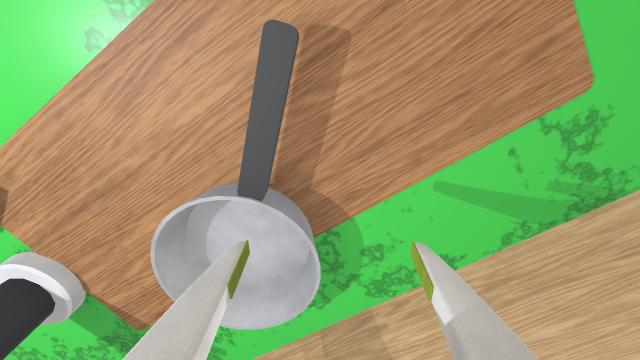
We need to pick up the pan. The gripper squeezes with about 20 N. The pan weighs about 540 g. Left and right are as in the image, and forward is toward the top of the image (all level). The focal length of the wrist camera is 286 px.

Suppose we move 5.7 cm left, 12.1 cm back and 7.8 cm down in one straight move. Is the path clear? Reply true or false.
true

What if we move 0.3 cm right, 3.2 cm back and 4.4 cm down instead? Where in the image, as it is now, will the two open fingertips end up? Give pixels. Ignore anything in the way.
(274, 244) and (391, 244)

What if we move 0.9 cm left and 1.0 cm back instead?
(232, 262) and (389, 264)

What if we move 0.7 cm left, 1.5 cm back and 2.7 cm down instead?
(252, 237) and (384, 238)

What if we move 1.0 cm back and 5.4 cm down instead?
(271, 208) and (387, 208)
